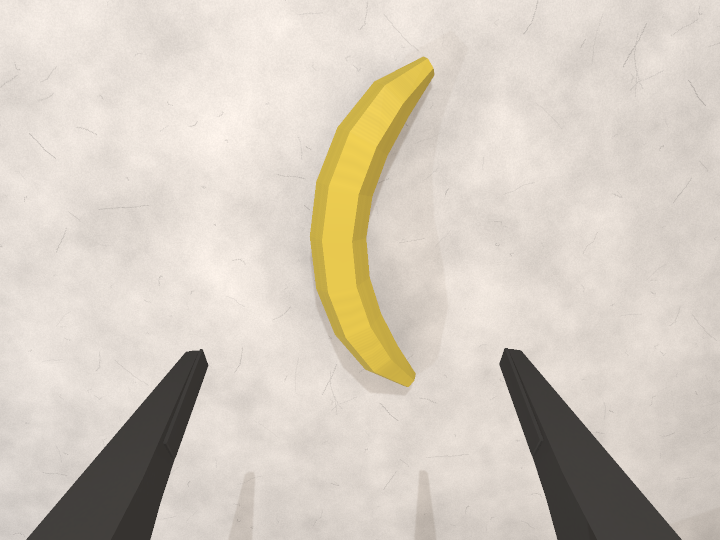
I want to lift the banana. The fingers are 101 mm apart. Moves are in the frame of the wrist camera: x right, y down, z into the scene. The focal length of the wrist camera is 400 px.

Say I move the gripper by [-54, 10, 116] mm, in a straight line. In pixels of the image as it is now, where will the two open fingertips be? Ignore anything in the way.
[190, 332] and [350, 332]

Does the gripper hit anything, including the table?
Yes.
